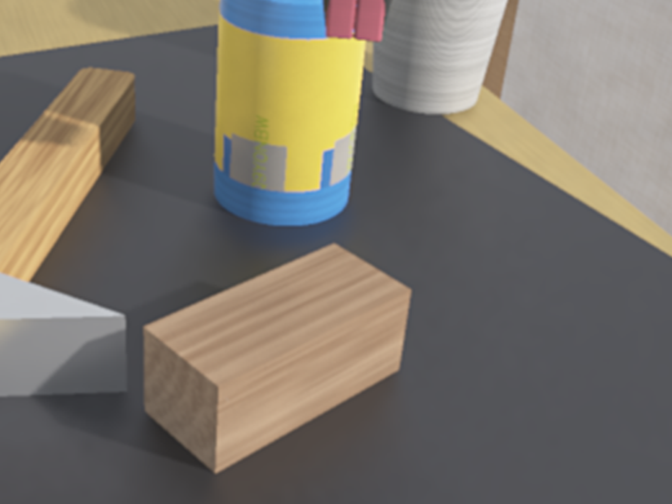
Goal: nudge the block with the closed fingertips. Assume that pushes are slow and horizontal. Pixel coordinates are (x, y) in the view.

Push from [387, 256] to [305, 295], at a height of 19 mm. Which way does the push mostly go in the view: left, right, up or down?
left

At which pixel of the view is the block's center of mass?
[279, 349]

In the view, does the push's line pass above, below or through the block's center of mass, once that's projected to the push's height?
Above it

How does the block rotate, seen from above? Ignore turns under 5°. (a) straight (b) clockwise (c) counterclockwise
c
